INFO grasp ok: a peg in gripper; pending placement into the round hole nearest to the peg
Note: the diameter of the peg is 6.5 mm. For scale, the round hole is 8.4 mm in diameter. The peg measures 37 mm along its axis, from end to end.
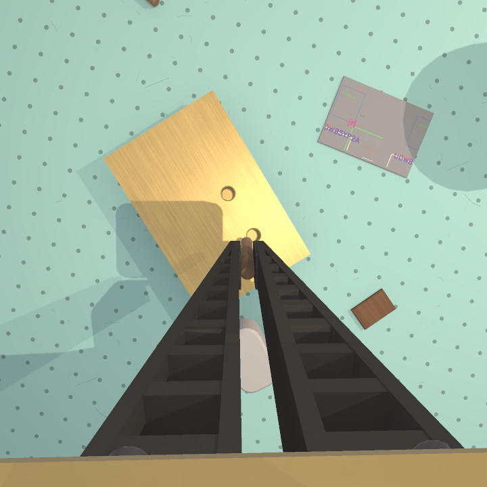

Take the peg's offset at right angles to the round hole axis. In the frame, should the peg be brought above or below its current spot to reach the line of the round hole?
Above
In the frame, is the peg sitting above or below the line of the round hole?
Below
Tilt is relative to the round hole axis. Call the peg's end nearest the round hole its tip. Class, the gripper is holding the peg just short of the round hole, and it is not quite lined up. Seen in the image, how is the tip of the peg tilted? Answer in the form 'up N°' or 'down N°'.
up 21°
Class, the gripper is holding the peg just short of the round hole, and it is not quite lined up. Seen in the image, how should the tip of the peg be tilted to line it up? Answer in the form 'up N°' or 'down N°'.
down 21°
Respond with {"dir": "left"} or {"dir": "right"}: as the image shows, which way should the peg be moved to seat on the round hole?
{"dir": "right"}
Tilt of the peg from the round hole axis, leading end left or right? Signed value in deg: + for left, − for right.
-1
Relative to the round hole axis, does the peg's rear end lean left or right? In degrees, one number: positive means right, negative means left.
-1
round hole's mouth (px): (253, 235)
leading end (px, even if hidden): (246, 241)
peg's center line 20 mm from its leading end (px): (247, 257)
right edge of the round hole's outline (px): (259, 235)
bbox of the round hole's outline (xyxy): [247, 229, 259, 241]
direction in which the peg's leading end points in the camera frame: [0.00, -0.42, 0.91]
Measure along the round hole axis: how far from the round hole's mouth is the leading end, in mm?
Can't tell exactly from nearly end-on: probably 9 to 29 mm. A side view would settle it.
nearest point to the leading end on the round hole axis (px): (255, 236)
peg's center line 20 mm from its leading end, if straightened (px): (247, 243)
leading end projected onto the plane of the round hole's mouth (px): (245, 239)
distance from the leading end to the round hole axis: 5.7 mm
